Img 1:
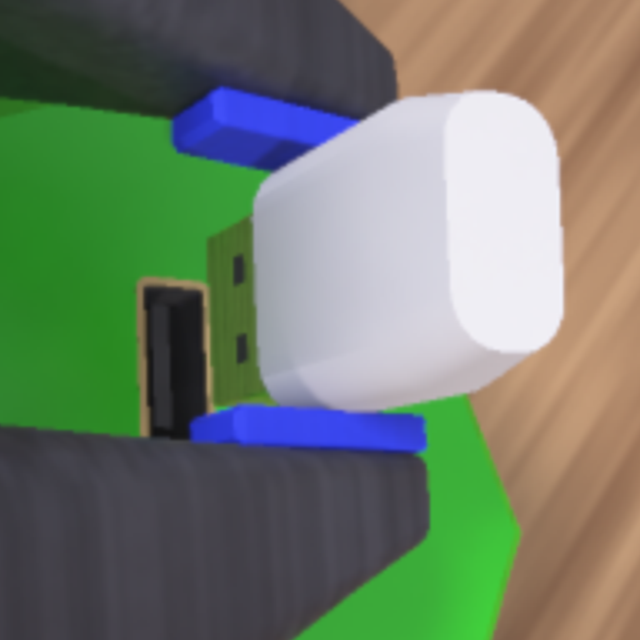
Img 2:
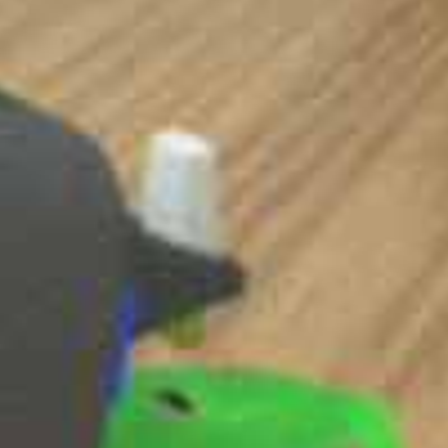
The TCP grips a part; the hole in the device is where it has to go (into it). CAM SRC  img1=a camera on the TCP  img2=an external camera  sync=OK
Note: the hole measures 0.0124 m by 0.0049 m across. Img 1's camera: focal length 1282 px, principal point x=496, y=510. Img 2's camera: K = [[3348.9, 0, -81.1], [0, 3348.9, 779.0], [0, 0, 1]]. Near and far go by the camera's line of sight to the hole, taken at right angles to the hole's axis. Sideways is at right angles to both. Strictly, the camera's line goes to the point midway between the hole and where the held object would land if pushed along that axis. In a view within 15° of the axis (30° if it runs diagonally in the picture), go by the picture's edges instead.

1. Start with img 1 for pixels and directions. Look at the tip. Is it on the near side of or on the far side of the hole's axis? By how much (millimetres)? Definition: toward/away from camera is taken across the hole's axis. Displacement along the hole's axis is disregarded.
1.3 mm to the far side
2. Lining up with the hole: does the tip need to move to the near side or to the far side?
Near side
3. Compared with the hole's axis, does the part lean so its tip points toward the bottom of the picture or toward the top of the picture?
Up
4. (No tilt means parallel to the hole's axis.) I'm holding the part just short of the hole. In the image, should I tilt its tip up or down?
Down
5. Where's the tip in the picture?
x=237, y=324
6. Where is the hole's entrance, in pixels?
x=176, y=365
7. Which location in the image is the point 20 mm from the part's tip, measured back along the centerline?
x=375, y=271
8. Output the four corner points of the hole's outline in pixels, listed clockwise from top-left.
x=143, y=283, x=203, y=289, x=209, y=444, x=148, y=443
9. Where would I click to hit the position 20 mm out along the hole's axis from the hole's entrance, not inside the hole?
x=287, y=311
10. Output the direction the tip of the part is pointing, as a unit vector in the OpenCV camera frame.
[-0.57, 0.03, 0.82]
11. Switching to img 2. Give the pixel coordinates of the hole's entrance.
x=174, y=400
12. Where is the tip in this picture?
x=176, y=339
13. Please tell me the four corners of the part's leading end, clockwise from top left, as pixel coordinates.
x=148, y=329, x=173, y=326, x=203, y=349, x=178, y=352
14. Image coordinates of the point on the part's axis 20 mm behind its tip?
x=180, y=223
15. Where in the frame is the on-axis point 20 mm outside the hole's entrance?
x=175, y=284
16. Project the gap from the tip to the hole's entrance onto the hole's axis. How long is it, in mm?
10.2 mm
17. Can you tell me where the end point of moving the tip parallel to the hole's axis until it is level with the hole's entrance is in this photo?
x=175, y=398
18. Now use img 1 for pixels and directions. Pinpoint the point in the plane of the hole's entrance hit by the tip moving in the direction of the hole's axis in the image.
x=185, y=350
